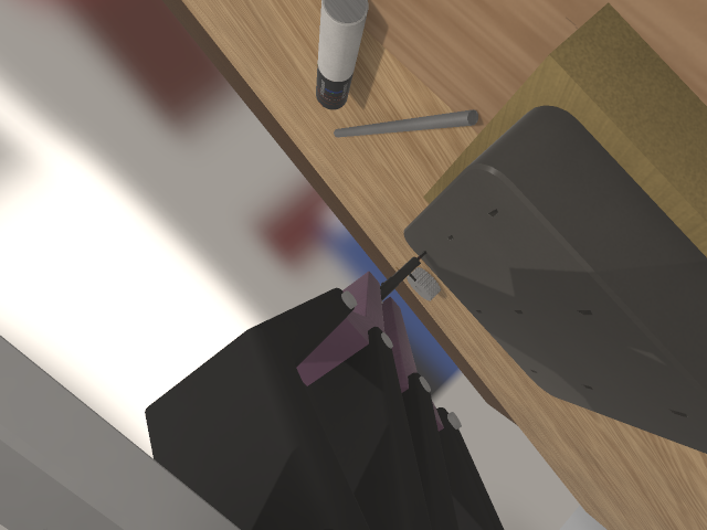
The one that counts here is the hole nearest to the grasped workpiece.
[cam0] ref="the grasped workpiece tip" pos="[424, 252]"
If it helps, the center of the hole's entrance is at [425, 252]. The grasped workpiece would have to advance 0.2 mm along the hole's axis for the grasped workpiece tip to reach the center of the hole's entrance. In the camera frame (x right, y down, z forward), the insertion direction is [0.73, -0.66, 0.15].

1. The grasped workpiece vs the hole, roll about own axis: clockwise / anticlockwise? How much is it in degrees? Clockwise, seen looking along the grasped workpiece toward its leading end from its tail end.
Hard to tell from this view: probably between 47° clockwise and 8° anticlockwise. I'd look again from closer, or from another side.
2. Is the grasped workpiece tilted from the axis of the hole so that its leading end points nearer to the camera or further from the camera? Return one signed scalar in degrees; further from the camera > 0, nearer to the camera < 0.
0
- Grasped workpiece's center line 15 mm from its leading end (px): [400, 275]
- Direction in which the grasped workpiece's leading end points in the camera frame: [0.73, -0.66, 0.16]
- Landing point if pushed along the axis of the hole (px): [425, 252]
